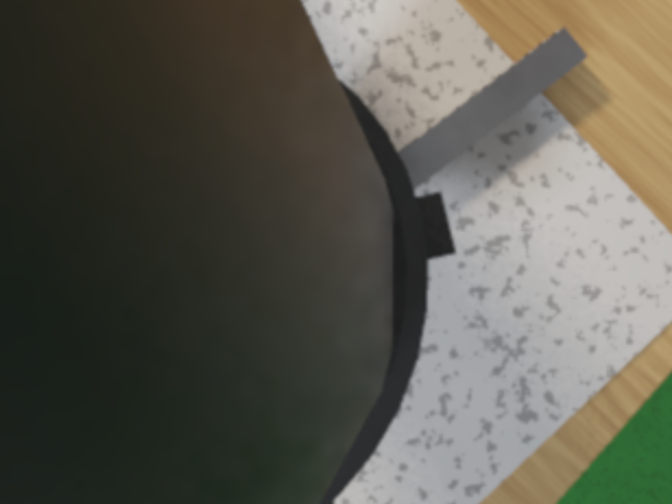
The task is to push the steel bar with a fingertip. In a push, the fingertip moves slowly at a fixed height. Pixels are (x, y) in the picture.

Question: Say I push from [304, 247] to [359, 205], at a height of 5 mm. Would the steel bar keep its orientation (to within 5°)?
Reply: Yes.
